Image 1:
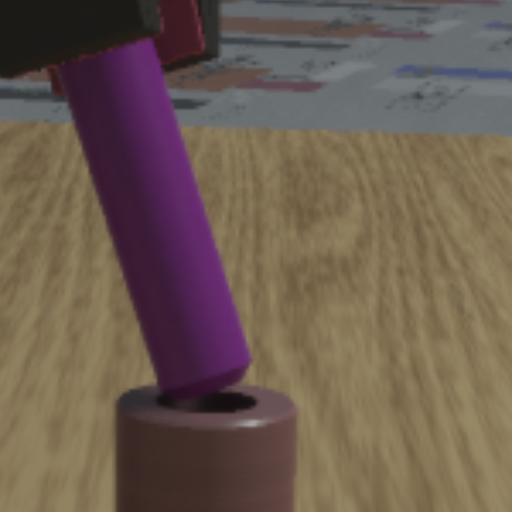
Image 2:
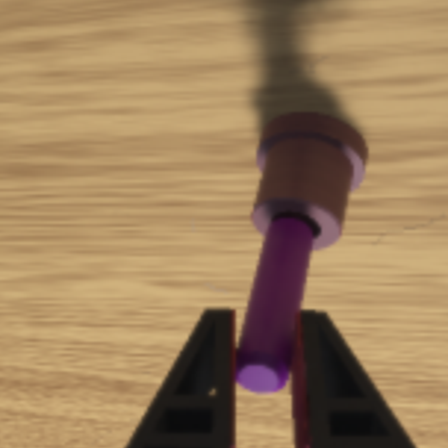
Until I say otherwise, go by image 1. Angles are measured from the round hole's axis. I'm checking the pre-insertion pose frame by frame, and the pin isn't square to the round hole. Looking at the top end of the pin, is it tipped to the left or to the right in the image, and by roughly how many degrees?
To the left, about 19°
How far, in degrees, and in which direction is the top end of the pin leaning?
19° to the left
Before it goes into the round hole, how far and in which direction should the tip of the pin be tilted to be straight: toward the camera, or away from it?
9° away from the camera
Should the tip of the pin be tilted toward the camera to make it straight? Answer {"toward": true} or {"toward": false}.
{"toward": false}
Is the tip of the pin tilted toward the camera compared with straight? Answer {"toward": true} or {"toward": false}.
{"toward": true}
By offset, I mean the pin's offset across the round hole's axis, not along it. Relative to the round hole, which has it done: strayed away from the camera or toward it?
toward
